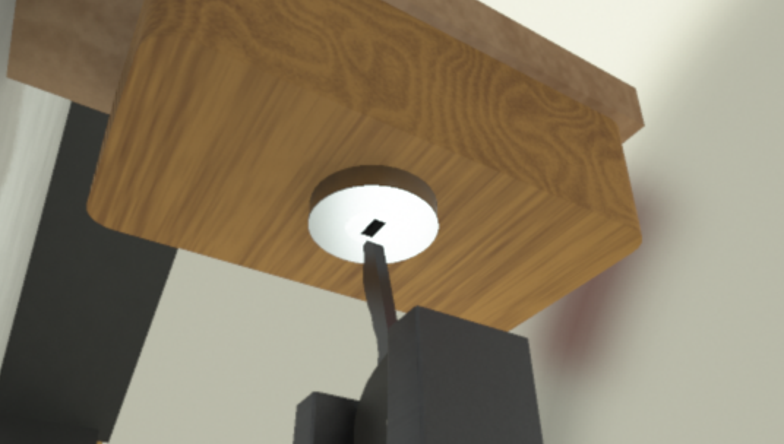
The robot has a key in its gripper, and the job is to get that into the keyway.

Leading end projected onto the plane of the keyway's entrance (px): (370, 227)
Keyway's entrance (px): (373, 228)
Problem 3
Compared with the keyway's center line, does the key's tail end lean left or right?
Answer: Right
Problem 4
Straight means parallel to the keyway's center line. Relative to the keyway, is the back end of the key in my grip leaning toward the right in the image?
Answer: Yes
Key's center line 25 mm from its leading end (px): (384, 332)
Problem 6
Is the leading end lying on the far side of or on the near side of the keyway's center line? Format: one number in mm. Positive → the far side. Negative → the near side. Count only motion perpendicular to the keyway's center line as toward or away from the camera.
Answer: 0.0
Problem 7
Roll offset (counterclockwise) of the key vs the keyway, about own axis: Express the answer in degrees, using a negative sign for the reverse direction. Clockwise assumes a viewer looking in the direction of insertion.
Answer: 1
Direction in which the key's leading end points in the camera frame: [-0.14, -0.74, 0.66]
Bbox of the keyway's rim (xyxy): [359, 217, 387, 238]
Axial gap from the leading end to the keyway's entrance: 4.2 mm
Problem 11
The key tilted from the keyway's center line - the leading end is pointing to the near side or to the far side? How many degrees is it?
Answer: Far side, 14 deg
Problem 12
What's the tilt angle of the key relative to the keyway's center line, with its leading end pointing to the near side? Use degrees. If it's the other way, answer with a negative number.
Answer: -14
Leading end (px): (370, 244)
